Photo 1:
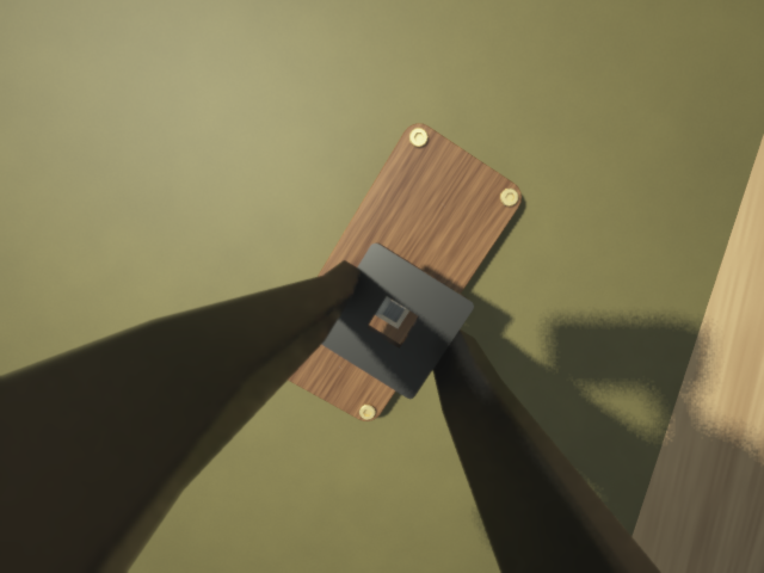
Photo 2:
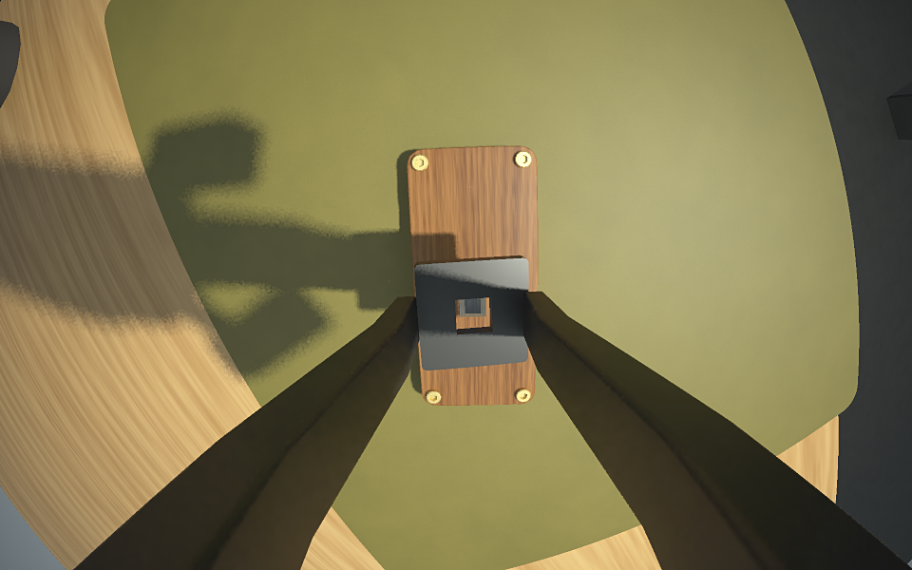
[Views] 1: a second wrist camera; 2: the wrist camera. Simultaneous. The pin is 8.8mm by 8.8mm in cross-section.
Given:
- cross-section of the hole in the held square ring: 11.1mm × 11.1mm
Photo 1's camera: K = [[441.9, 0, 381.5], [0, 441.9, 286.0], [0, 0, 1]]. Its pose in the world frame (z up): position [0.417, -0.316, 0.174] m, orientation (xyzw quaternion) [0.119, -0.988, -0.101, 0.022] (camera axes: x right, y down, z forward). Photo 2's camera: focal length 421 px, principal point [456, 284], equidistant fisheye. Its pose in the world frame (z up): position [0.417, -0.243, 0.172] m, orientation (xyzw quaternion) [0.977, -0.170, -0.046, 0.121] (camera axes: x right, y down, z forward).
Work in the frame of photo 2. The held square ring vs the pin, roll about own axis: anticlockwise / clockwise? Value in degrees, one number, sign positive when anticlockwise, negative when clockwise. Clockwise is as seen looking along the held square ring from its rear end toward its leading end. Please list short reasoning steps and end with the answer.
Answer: Across its leading end, its midline runs from [417, 315] to [524, 307]
Matched to the pin, that would run from [417, 314] to [524, 307]
So it's rolled about 0°
=> 0

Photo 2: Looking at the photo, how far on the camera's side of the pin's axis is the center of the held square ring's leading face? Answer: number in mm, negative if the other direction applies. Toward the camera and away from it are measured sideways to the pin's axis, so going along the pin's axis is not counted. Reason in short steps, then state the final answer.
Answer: Photo 2: leading end at [472, 311], pin at [472, 305]
Photo 1: leading end at [394, 319], pin at [393, 312]
Let g be the gap along the axis, d the offset away from photo 2's camera, and s the offset to the right in photo 2
s ≈ -0.1 mm
In photo 2 it looks 1.7 mm out along the axis: 0.3 g + 0.95 d = 1.7
In photo 1 it looks 2.2 mm out along the axis: 0.26 g - 0.68 d - 0.69 s = 2.2
Solving: g = 7.1 mm, d = -0.4 mm
=> 0.4

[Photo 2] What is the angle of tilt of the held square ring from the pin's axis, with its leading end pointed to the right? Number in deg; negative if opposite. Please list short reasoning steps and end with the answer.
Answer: Leading end at [472, 311]
10 mm back along its center line: [476, 321]
If it were straight, that would be at [471, 321]
The difference has a component of 4.9 px to the right
At about 3.42 px/mm, that's 4.9 / 3.42 = 1.4 mm
Its rear end leans asin(1.4 / 10) = 8° that way, so its leading end points to the left
=> -8
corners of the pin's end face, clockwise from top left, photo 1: [391, 300], [405, 309], [396, 323], [382, 314]
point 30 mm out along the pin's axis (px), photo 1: [399, 343]
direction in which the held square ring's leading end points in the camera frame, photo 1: [0.10, -0.12, 0.99]
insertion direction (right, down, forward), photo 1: [-0.02, -0.20, 0.98]
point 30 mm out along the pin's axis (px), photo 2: [471, 340]
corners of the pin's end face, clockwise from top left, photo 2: [464, 298], [480, 298], [480, 313], [465, 313]
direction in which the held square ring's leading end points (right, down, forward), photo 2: [-0.09, -0.25, 0.96]
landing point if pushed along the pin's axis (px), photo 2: [472, 304]
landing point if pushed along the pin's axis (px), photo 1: [393, 313]

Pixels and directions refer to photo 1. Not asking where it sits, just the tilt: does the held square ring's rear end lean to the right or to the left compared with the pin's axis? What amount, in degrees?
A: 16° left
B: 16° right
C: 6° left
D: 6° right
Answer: C
